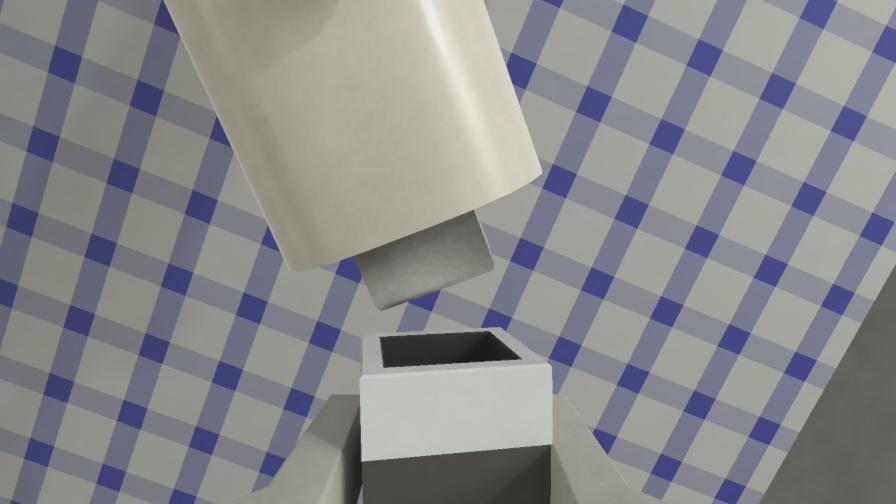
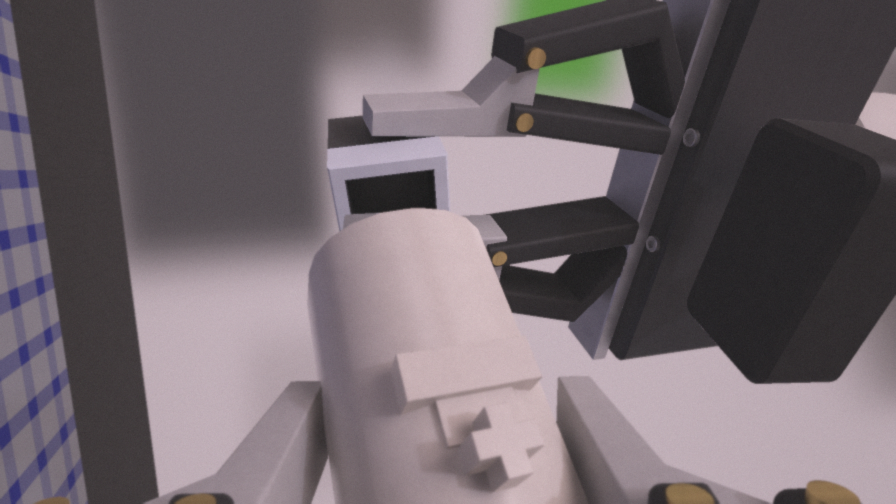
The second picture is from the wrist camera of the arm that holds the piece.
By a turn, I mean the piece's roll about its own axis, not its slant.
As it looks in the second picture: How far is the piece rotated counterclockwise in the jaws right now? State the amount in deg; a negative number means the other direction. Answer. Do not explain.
-14.1

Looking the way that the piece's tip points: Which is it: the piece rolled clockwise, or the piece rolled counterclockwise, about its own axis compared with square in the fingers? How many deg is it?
clockwise, 14.1 degrees

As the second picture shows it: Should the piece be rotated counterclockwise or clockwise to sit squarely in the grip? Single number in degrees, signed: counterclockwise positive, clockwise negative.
14.1
